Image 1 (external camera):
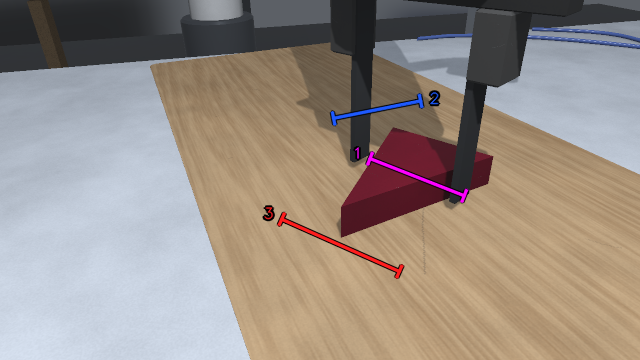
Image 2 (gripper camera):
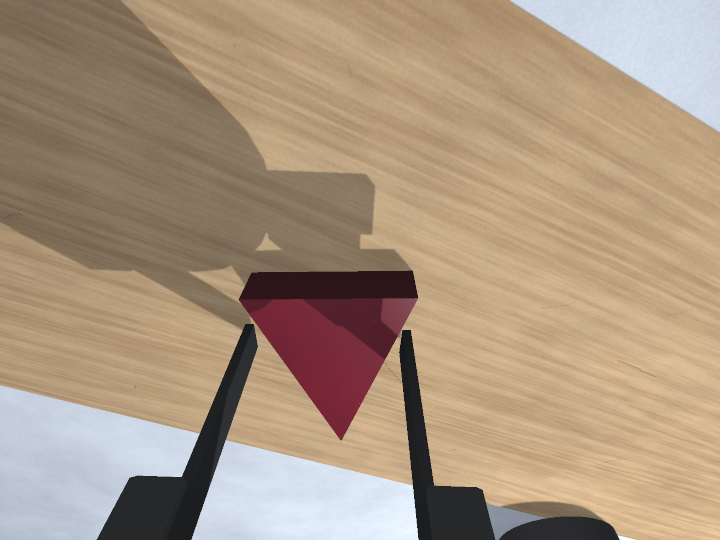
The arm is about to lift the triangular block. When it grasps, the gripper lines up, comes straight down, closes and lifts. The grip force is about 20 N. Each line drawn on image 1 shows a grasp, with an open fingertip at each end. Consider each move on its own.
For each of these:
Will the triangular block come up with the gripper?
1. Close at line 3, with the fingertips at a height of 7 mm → No.
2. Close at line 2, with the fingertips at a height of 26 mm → No.
